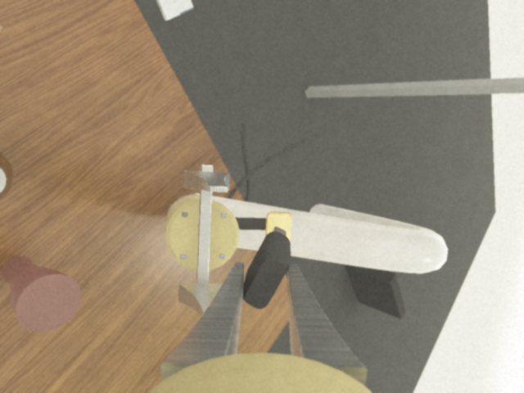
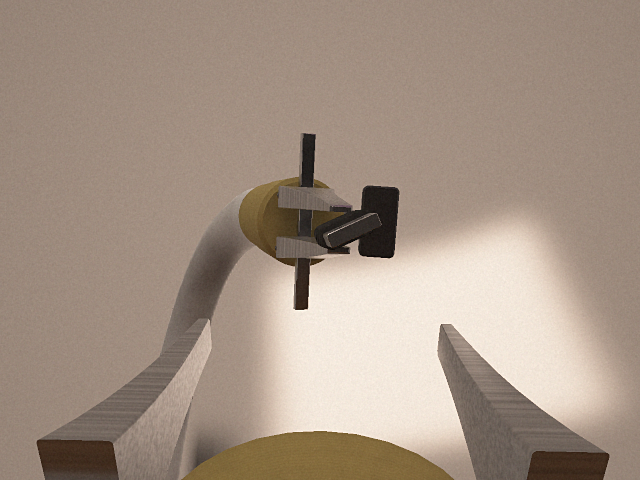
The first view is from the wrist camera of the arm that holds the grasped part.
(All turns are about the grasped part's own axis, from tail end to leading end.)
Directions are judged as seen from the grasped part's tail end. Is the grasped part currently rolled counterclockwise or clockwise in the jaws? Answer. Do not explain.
clockwise

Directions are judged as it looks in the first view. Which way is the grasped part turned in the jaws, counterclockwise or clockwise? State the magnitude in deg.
clockwise, 26 degrees

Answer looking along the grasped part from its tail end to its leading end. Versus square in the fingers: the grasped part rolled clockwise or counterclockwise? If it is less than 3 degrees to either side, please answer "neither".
clockwise

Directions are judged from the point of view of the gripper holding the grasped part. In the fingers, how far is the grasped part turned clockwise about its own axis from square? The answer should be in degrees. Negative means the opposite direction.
26
